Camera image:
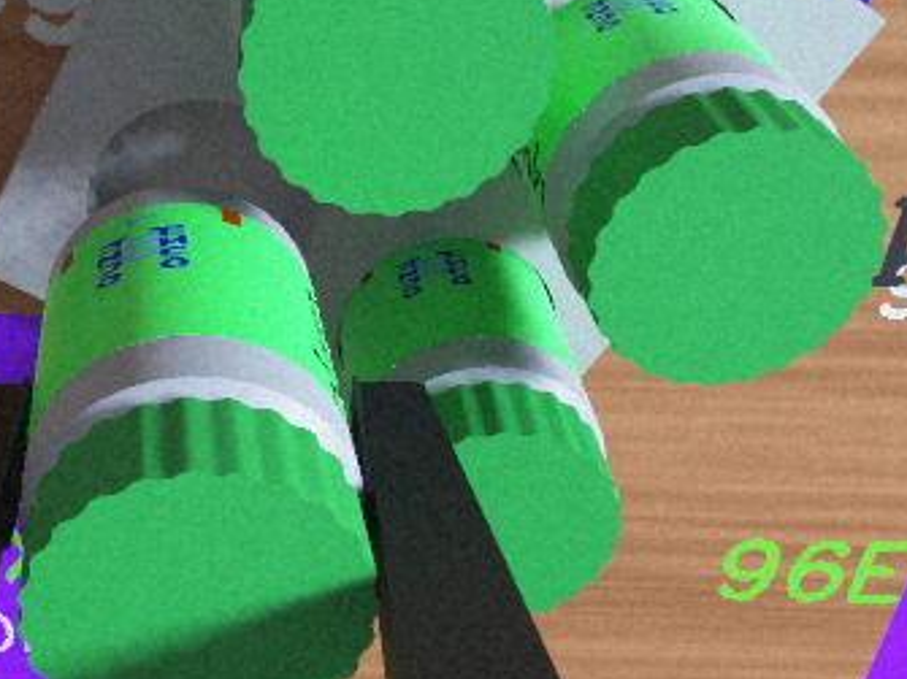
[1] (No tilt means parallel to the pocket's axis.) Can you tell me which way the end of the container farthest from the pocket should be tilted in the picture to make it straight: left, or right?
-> Left
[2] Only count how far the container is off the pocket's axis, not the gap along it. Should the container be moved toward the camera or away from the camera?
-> away from the camera
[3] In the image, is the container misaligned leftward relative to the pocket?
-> Yes
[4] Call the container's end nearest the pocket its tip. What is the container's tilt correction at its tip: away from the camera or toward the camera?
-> The tip needs 2.1° toward the camera.
